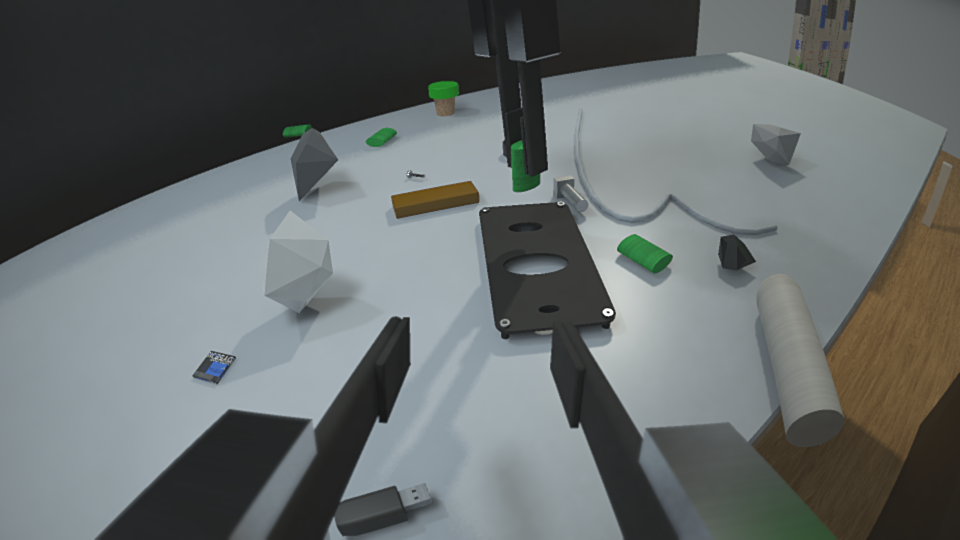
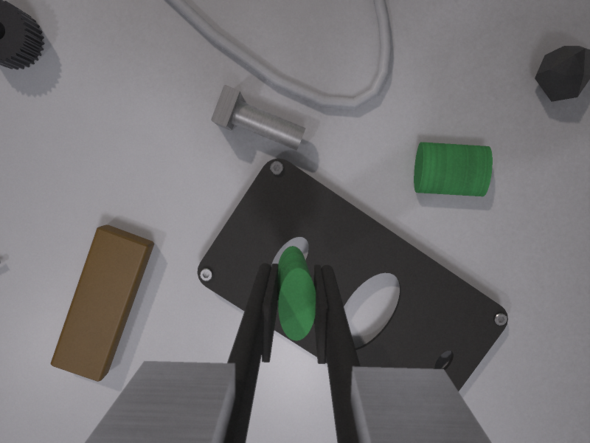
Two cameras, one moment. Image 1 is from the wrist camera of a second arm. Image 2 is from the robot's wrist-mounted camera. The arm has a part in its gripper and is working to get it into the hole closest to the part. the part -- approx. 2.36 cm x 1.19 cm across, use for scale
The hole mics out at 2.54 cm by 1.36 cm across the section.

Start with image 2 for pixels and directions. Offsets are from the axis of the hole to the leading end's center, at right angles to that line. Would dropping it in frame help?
Yes

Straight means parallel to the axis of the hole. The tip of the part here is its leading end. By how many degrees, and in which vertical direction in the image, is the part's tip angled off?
3° up

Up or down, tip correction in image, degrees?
Down 3°

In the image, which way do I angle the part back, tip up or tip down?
Tip down

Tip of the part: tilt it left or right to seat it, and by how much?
Right by 2°

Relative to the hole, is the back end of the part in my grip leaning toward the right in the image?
Yes

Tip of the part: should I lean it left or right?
Right.

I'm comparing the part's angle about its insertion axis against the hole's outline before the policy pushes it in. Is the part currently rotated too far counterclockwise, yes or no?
Yes.

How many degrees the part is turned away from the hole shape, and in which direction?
33° counterclockwise

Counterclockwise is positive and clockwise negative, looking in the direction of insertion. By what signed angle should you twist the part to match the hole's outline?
-33°
